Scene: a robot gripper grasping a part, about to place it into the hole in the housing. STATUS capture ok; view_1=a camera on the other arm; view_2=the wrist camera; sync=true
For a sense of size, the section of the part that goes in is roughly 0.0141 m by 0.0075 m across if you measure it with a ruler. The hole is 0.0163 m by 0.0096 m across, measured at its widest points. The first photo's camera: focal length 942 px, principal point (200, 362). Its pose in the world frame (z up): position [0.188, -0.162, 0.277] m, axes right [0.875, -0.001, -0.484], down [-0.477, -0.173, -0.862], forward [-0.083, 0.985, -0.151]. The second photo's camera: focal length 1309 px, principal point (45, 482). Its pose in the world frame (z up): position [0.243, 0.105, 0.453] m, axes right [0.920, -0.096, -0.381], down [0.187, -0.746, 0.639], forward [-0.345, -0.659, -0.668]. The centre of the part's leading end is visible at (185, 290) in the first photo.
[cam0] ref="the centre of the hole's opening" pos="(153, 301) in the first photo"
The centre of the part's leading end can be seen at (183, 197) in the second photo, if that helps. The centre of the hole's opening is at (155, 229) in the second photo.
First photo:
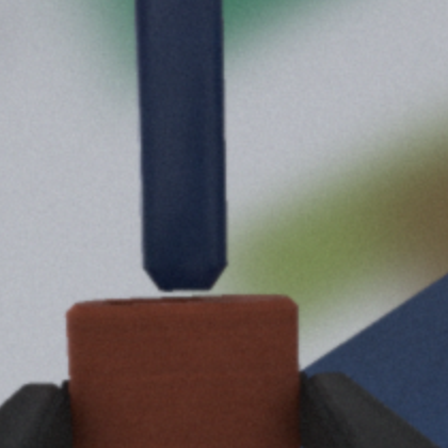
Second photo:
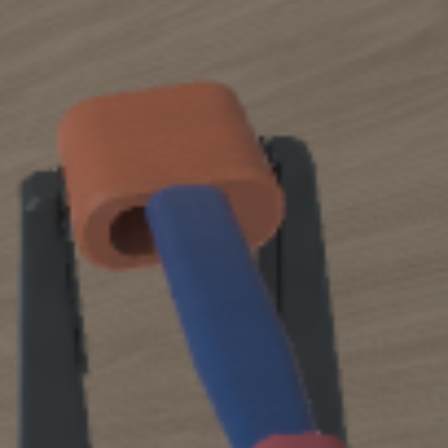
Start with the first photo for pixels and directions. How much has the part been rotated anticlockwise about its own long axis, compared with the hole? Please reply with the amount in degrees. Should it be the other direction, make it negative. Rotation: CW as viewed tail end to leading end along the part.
-6
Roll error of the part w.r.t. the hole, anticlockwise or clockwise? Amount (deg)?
Clockwise, 6 degrees
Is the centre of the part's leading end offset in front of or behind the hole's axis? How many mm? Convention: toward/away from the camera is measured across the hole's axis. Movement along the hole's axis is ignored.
Behind, 5.8 mm
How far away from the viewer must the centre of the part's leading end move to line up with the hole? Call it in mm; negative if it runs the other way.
-5.8
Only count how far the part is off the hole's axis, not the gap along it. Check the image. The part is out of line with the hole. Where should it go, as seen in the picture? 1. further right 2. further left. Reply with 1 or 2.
2
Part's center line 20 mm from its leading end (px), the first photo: (182, 166)
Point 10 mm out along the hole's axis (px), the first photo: (150, 237)
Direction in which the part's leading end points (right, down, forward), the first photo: [0.02, 0.99, 0.13]
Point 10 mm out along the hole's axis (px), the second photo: (163, 258)
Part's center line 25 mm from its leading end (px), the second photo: (210, 269)
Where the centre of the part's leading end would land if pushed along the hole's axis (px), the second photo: (182, 194)
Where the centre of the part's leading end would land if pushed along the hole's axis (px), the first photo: (185, 296)
